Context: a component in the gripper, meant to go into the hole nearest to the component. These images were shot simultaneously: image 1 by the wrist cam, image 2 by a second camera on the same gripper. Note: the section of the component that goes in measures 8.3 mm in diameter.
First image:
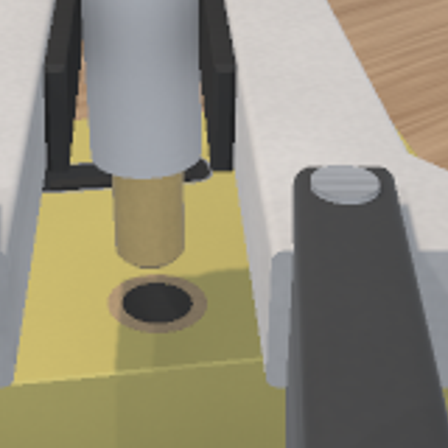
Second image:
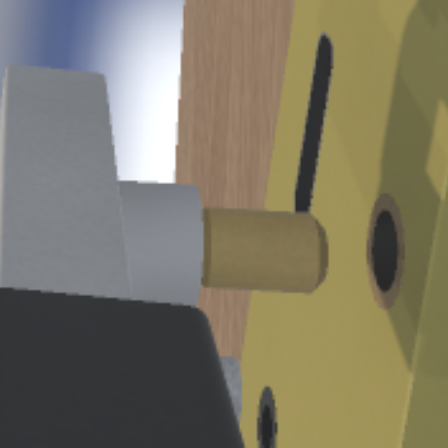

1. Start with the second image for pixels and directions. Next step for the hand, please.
Move the component 0.9 mm toward the top of the picture. Then slide it straight in.
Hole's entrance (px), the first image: (157, 302)
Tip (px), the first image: (150, 255)
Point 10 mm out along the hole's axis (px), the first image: (157, 231)
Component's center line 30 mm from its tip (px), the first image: (140, 22)
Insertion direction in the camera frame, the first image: [0.00, 0.93, 0.38]
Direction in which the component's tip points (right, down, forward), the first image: [0.04, 0.93, 0.37]
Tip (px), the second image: (321, 253)
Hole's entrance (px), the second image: (384, 250)
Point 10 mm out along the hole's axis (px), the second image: (294, 242)
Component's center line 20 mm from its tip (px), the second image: (138, 242)
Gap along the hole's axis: 7.0 mm
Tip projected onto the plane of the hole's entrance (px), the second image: (384, 259)
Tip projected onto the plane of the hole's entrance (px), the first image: (150, 305)
